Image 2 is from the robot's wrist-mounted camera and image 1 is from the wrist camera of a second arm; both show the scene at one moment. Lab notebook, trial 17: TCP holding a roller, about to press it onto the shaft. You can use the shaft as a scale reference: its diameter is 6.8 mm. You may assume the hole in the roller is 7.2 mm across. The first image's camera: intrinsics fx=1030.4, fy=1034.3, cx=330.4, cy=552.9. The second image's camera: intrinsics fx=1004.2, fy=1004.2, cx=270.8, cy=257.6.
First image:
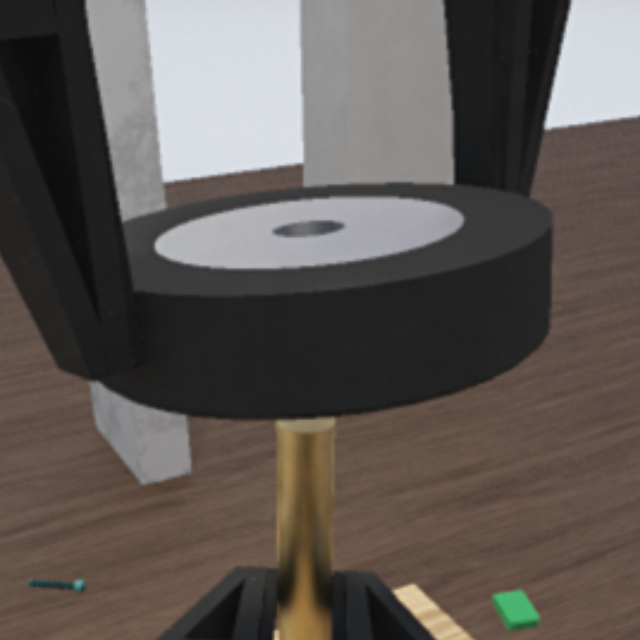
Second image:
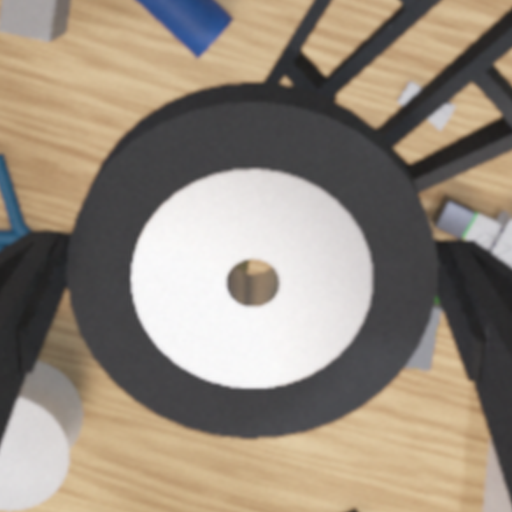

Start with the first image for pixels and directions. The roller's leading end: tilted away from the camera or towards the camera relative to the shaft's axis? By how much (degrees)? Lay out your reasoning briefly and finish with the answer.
If it were straight, the roller would be seen about 74° from end-on
It's seen about 73° from end-on
Its back end leans 74 - 73 = 1° towards the camera, so its leading end points away from the camera
Answer: Away, 1°

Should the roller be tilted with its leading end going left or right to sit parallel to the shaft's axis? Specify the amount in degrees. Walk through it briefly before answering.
Leading end at (318, 336)
10 mm back along its center line: (309, 237)
If it were straight, that would be at (319, 237)
The difference has a component of 9.6 px left
At about 10.15 px/mm, that's 9.6 / 10.15 = 0.9 mm
Its back end leans asin(0.9 / 10) = 5° that way, so its leading end points right
Answer: Left, 5°

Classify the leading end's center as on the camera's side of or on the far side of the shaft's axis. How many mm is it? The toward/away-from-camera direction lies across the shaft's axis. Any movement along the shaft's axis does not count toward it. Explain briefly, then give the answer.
The first image: leading end at (318, 336), shaft at (305, 421)
The second image: leading end at (253, 249), shaft at (226, 263)
Let g be the gap along the axis, d the offset away from the first image's camera, and s the offset to the right in the first image
s ≈ 1.3 mm
In the first image it looks 8.6 mm out along the axis: 0.93 g + 0.36 d = 8.6
In the second image it looks -2.9 mm out along the axis: 0.37 g + 0.82 d - 0.43 s = -2.9
Solving: g = 12.5 mm, d = -8.5 mm
Answer: Camera's side, 8.5 mm
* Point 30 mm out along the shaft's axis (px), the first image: (307, 144)
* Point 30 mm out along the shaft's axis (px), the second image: (199, 350)
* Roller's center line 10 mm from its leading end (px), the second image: (252, 280)
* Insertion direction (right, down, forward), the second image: [0.07, -0.35, 0.93]
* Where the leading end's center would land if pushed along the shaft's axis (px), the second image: (260, 220)
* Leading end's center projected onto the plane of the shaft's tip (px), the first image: (316, 450)
